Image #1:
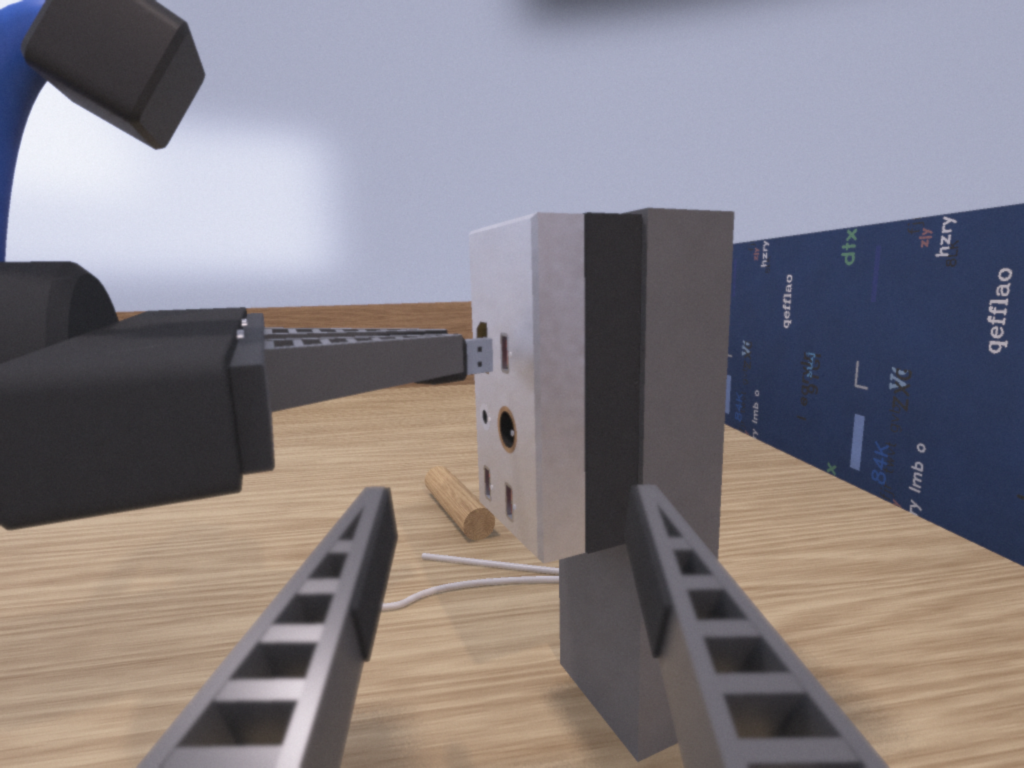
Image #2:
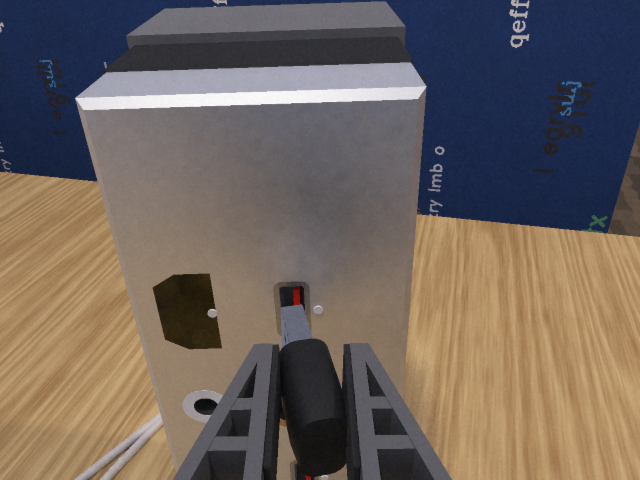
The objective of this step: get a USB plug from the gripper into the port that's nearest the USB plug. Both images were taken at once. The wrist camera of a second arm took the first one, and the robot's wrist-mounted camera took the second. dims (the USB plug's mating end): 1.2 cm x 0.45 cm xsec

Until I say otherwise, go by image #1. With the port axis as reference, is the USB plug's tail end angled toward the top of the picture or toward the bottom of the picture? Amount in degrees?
1.5° down
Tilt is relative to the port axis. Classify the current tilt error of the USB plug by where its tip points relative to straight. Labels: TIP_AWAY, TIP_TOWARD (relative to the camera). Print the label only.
TIP_AWAY
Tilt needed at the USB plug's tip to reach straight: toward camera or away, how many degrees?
Toward, 11.4°
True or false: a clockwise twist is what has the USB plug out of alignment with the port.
True
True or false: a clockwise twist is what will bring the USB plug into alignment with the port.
False
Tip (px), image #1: [489, 354]
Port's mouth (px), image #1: [504, 353]
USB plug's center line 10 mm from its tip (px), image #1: [465, 357]
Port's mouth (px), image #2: [293, 310]
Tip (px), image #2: [291, 328]
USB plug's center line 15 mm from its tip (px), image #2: [306, 381]
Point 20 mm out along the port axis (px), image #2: [290, 379]
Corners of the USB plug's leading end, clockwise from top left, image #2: [280, 306], [302, 303], [303, 348], [282, 351]
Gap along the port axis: 5.9 mm
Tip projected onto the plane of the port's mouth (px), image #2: [292, 310]
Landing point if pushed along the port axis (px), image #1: [504, 353]
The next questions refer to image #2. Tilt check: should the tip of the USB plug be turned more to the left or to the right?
right
